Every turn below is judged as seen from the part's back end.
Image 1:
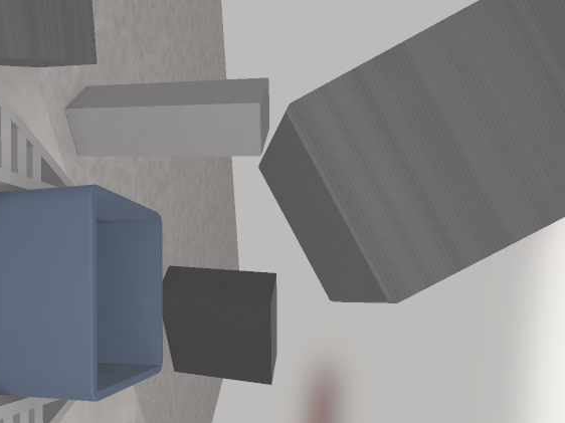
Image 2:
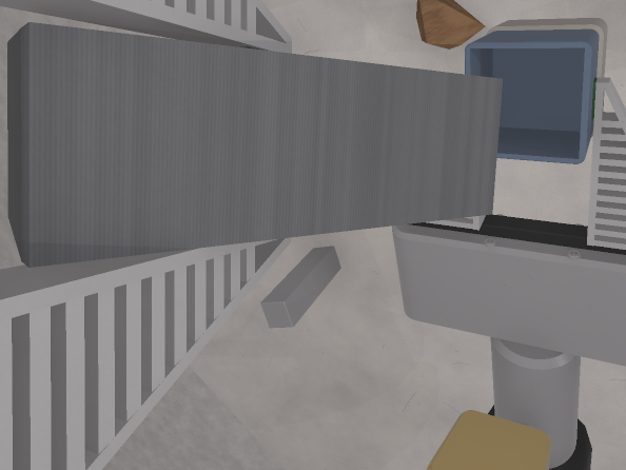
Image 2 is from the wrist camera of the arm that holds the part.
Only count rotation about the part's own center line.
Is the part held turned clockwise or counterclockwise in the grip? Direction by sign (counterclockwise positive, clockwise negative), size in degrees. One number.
-5
